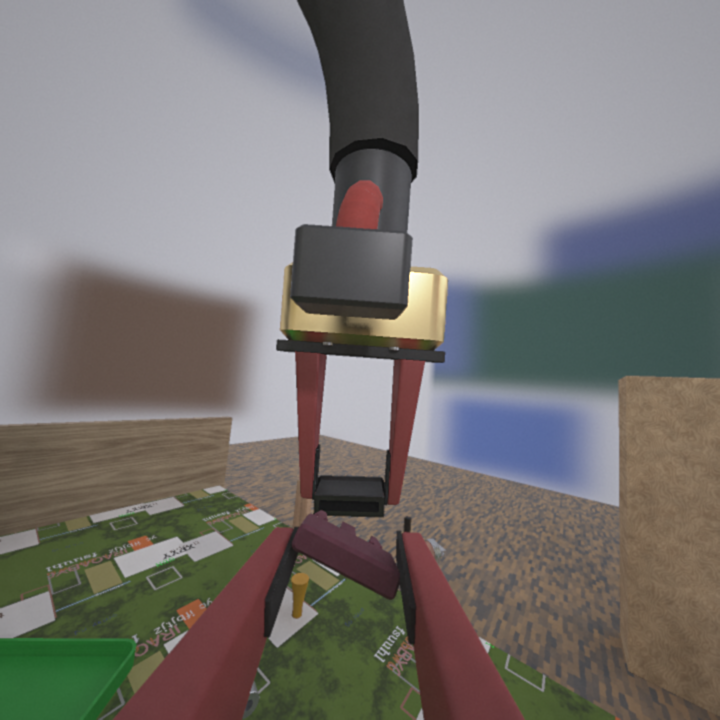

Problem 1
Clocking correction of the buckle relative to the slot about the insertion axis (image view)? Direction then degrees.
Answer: CCW 23 deg
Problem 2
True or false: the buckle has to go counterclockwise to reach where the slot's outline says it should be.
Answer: True.
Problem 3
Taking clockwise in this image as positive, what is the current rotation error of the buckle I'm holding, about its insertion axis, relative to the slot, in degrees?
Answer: +23°
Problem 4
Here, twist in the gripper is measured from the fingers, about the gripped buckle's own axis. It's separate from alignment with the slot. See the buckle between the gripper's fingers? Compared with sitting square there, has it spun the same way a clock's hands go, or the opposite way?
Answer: It has spun the same way as a clock's hands, by 22°.
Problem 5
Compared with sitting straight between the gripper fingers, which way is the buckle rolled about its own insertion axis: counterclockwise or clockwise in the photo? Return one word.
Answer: clockwise
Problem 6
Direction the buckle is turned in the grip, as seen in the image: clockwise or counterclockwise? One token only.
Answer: clockwise
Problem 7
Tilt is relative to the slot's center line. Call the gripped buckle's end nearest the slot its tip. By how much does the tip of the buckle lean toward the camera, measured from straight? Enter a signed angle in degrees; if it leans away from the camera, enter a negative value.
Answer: -15°
